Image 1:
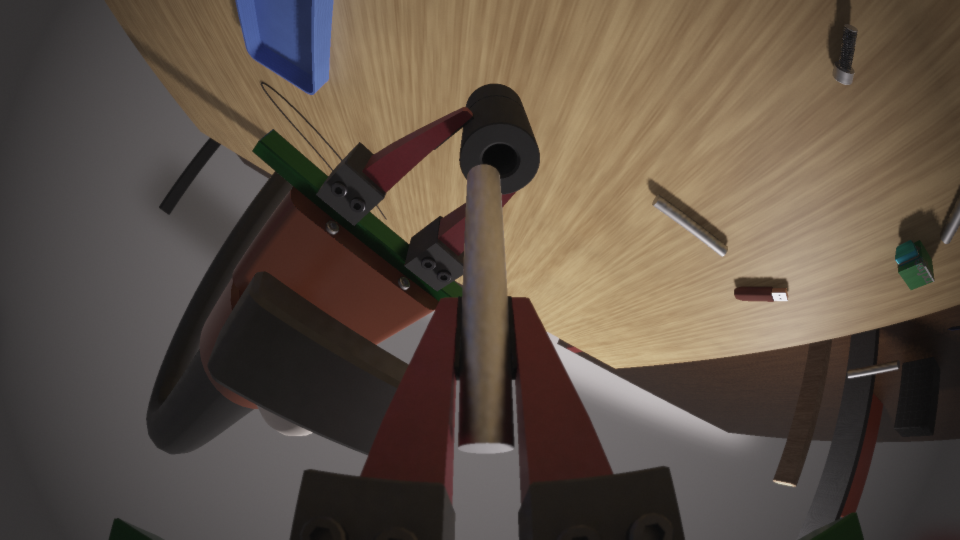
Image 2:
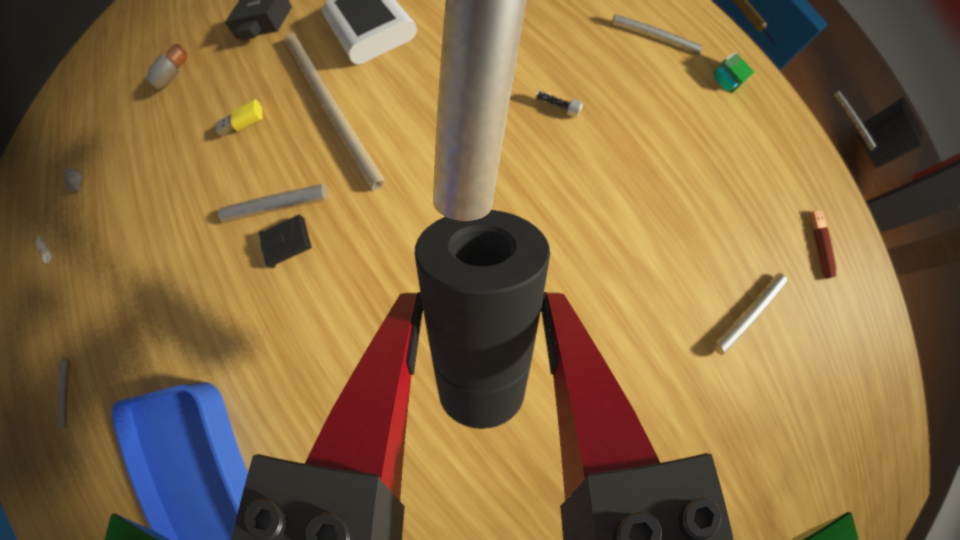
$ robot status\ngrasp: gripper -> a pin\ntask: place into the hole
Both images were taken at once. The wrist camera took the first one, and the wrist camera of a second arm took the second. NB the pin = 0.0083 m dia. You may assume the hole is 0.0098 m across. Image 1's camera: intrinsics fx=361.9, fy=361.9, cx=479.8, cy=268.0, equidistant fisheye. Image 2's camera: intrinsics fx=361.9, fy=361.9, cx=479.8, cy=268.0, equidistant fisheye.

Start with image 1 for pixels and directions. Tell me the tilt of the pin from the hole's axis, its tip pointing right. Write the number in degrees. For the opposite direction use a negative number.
1
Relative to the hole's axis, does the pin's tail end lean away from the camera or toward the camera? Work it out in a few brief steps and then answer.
Tip at (483, 177)
50 mm back along its center line: (485, 366)
If it were straight, that would be at (485, 342)
The difference has a component of 26.4 px away from the camera
At about 3.63 px/mm, that's 26.4 / 3.63 = 7.3 mm
Its tail end leans asin(7.3 / 50) = 8° that way, so its tip points toward the camera
Answer: away
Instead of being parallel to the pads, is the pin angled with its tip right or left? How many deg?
0°
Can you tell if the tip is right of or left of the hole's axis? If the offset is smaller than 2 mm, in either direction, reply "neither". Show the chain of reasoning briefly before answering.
Tip at (483, 177), hole at (499, 160)
Gap along the axis ≈ 10.1 mm
Pushed straight in, it lands at (483, 161)
Its miss has a component of 16.6 px left
Scale that way ≈ 3.64 px/mm
Offset = 16.6 / 3.64 = 4.6 mm
Answer: left
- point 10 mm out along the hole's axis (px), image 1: (501, 177)
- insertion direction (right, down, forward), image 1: [0.00, -0.67, 0.74]
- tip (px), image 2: (462, 202)
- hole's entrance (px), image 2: (482, 243)
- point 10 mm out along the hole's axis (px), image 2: (482, 190)
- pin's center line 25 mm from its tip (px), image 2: (483, 18)
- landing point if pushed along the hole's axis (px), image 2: (464, 257)
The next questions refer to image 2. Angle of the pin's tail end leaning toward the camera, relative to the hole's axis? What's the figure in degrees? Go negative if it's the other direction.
6
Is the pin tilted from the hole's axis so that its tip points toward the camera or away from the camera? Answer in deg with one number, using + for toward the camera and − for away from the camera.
-6
